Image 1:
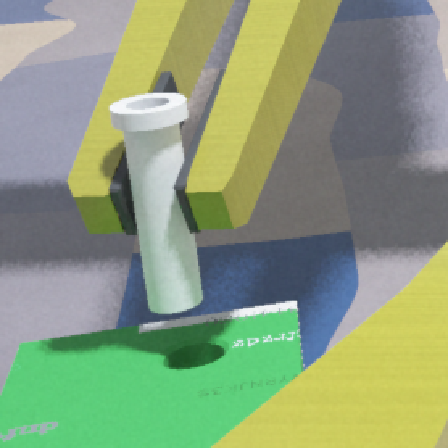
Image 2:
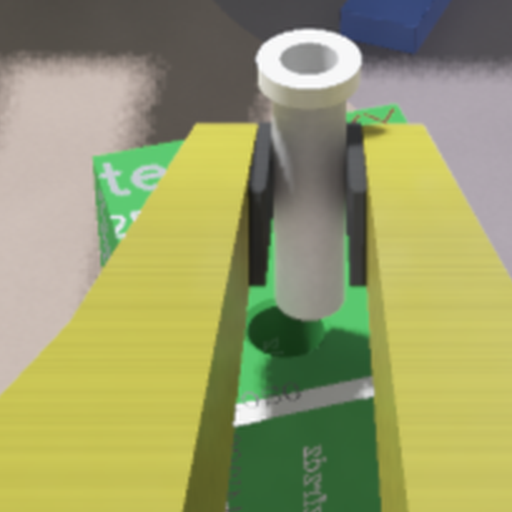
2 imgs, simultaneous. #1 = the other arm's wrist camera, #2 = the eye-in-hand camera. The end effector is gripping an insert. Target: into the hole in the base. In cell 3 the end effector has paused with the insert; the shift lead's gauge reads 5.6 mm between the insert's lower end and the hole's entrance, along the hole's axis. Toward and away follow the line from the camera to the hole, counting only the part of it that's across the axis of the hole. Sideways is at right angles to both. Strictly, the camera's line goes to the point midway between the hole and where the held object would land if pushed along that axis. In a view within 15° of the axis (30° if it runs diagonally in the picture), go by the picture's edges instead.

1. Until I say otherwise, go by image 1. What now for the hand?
Move the insert 1.1 mm right and 3.0 mm toward the camera. Then guide it straight in.
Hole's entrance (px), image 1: (193, 353)
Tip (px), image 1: (176, 302)
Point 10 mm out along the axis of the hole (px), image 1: (182, 275)
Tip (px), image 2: (310, 296)
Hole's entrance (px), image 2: (285, 326)
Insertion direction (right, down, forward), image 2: [0.00, 0.85, 0.53]
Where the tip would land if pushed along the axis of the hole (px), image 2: (310, 344)
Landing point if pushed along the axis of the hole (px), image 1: (182, 344)

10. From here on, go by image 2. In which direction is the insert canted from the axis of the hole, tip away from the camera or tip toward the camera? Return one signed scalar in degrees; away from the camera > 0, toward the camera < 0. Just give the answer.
0
